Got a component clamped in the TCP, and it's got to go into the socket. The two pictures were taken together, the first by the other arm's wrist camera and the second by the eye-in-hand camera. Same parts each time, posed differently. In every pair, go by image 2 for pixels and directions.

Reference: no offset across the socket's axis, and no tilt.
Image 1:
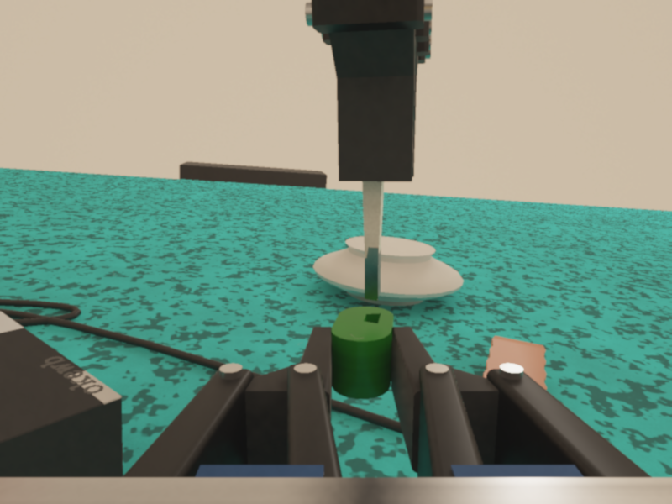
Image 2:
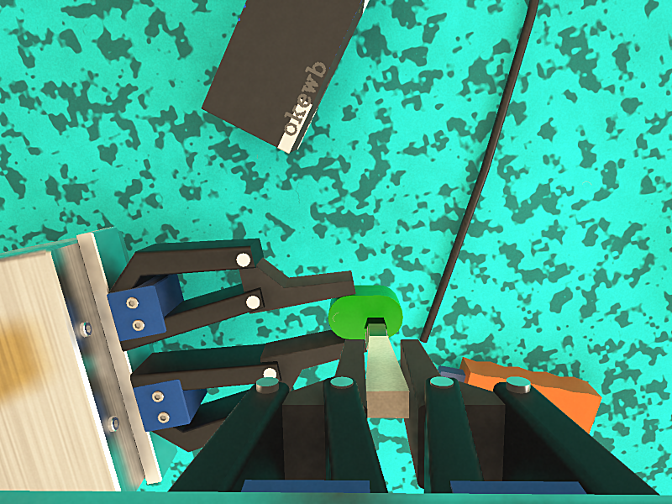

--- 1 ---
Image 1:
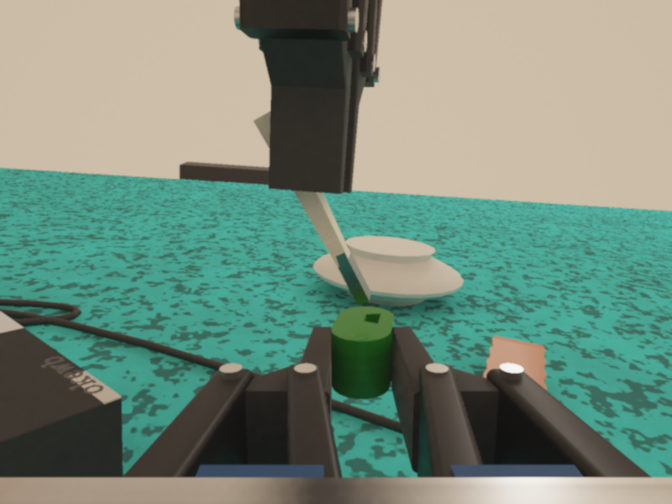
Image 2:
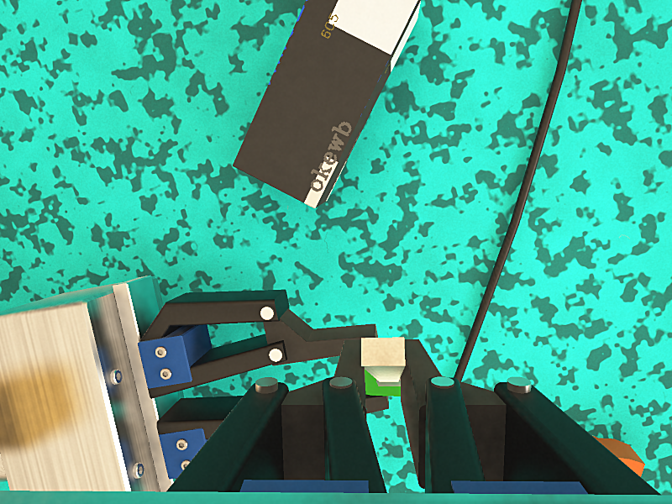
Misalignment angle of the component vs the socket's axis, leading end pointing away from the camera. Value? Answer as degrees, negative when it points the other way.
27.0
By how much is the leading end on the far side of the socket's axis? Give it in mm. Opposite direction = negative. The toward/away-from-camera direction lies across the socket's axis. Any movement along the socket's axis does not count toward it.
-2
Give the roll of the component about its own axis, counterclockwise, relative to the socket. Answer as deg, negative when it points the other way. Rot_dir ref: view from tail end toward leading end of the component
2.2
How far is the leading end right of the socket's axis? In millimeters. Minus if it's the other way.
-3
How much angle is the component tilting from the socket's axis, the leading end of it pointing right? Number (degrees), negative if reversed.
1.5
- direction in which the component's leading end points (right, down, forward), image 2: [0.13, 0.36, 0.92]

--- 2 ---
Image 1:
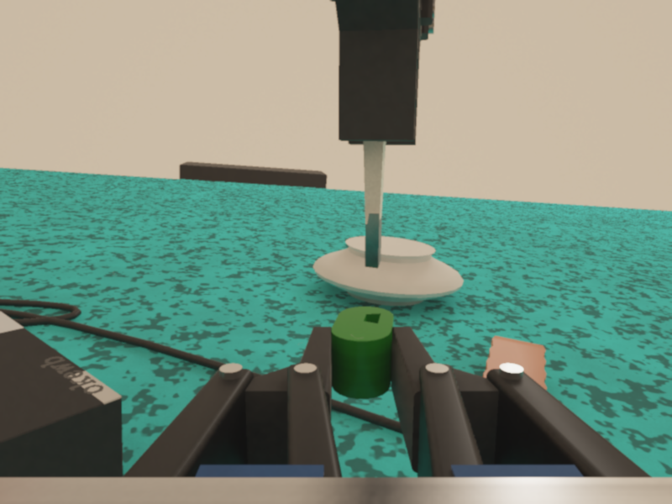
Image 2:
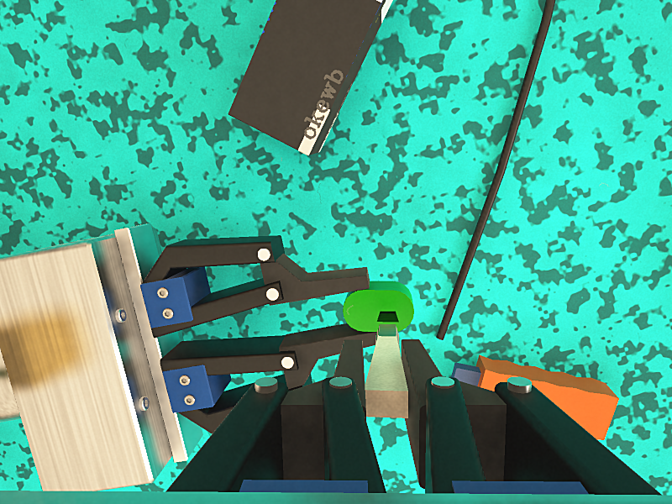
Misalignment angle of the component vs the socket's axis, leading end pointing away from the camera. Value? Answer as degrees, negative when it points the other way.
-0.4
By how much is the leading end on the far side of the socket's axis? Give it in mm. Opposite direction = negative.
0
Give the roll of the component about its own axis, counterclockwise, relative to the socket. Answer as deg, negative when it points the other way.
0.0
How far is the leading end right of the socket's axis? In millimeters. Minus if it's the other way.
0
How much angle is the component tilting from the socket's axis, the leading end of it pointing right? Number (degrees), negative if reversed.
0.0
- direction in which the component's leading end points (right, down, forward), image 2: [0.11, -0.16, 0.98]

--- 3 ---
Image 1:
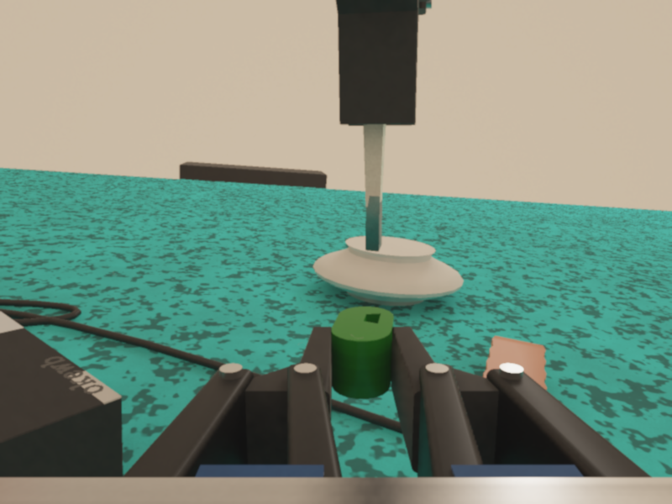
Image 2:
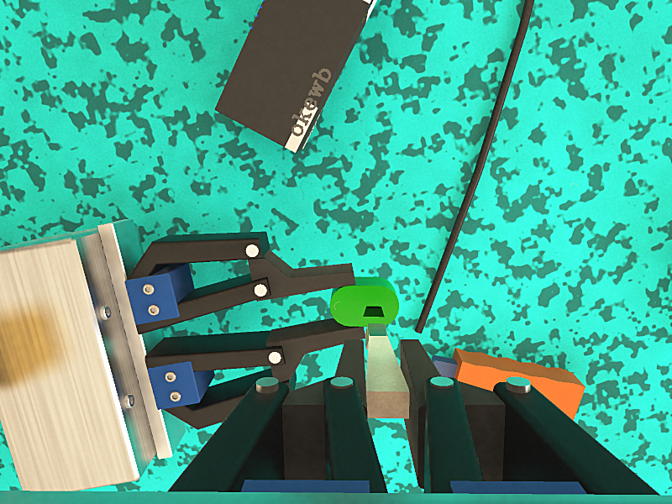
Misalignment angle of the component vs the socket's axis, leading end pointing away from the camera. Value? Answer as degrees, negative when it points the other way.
-0.1
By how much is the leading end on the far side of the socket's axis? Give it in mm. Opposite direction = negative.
0
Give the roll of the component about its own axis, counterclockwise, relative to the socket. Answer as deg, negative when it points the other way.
0.0
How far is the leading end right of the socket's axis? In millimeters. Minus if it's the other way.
0
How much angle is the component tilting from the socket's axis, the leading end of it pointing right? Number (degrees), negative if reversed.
0.0
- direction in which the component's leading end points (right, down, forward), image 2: [0.03, -0.16, 0.99]

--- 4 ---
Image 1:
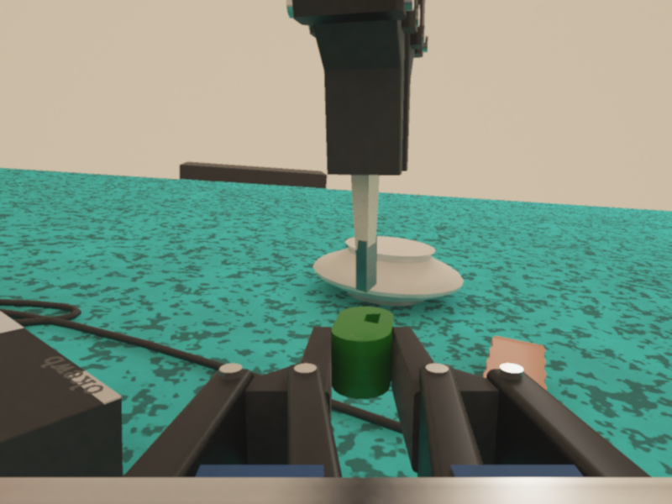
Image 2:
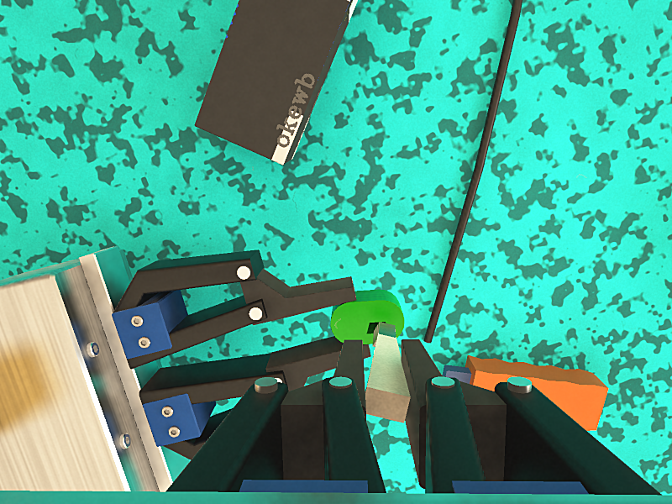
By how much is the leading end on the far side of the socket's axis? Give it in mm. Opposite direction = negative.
-2
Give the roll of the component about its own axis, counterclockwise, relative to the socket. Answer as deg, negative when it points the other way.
-15.7
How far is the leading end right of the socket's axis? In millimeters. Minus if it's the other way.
3
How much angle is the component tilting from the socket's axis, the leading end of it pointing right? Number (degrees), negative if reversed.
3.8
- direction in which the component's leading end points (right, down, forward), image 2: [0.10, -0.17, 0.98]

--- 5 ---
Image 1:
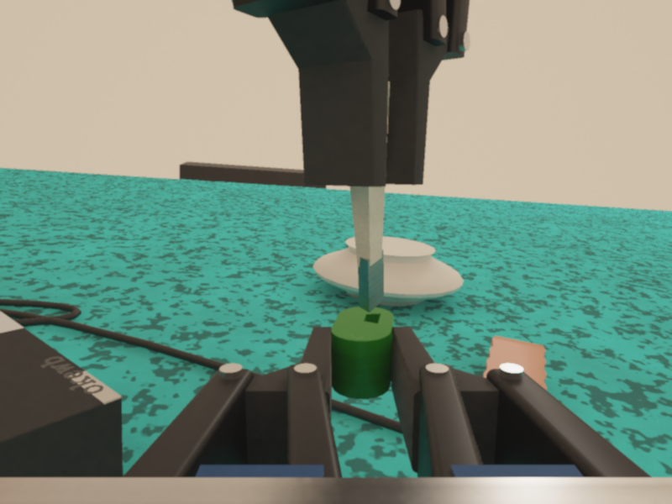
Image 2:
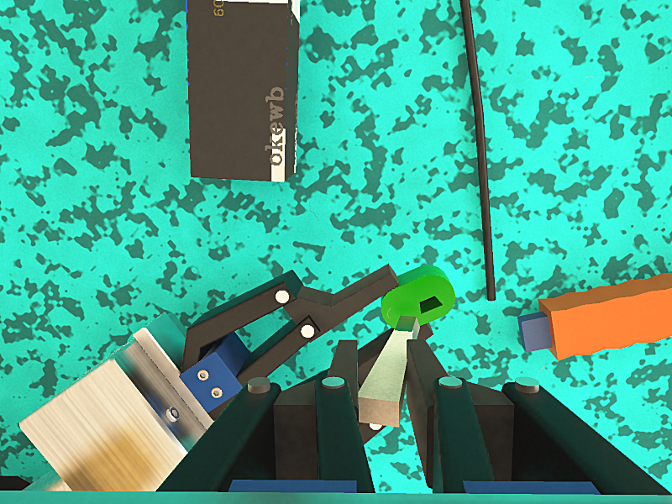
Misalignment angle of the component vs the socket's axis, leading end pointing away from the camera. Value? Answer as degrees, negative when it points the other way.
-1.6
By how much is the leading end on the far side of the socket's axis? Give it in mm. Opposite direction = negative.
2
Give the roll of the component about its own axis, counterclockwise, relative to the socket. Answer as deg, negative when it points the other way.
-24.0
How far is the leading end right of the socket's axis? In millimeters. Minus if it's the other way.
-8
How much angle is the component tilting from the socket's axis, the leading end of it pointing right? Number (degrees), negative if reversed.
10.9
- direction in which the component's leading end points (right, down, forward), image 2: [0.27, -0.25, 0.93]
